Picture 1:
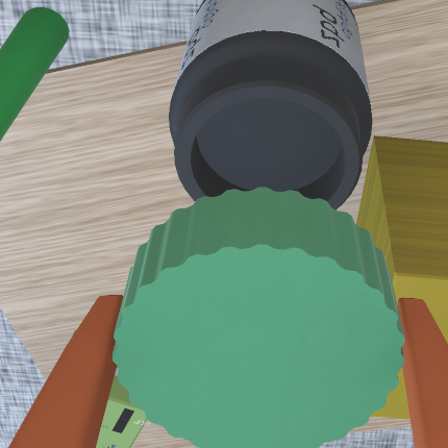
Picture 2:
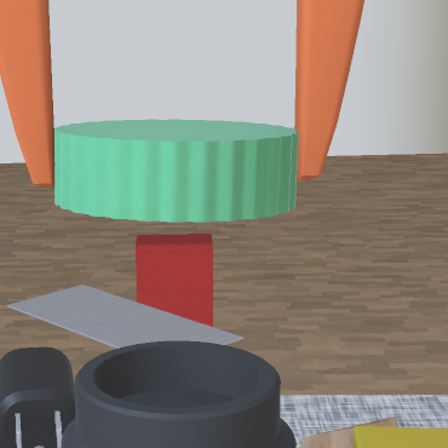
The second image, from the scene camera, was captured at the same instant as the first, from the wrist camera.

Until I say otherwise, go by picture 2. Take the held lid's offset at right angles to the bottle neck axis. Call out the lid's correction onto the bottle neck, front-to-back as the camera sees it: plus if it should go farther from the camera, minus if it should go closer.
+1.3 mm
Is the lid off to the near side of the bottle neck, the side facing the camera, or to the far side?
near
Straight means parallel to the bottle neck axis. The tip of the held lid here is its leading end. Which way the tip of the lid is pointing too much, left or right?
It points too much to the left.
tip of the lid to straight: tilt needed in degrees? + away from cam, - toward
+5°
